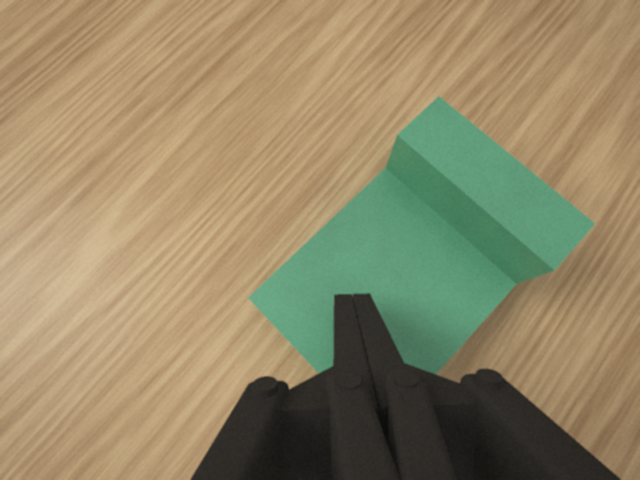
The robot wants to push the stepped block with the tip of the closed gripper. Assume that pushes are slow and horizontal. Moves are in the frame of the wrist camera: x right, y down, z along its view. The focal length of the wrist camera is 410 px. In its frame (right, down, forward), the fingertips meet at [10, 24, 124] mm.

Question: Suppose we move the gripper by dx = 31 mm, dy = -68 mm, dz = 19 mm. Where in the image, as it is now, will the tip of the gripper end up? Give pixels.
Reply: [435, 112]

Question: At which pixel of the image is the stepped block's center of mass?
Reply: [420, 251]

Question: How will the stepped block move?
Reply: It slides, and turns clockwise by about 30° (seen from above).
